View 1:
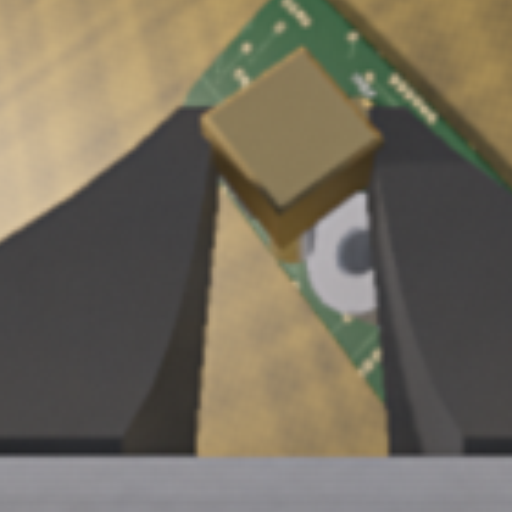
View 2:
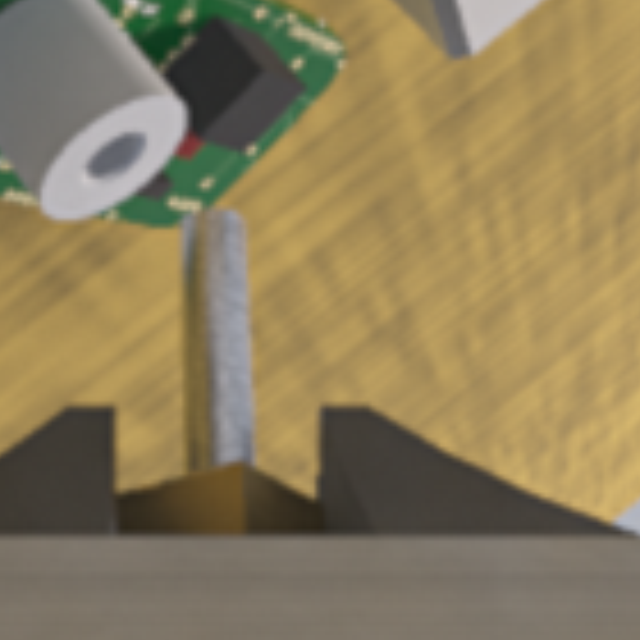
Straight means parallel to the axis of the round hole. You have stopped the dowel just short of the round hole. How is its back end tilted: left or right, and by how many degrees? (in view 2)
Left, 31.8°

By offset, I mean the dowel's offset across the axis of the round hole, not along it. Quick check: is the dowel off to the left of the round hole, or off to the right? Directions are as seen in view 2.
It's off to the right.

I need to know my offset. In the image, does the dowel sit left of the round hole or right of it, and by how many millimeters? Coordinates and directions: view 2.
Right of it, 3 mm

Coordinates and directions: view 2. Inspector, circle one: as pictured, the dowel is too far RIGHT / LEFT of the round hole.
Right
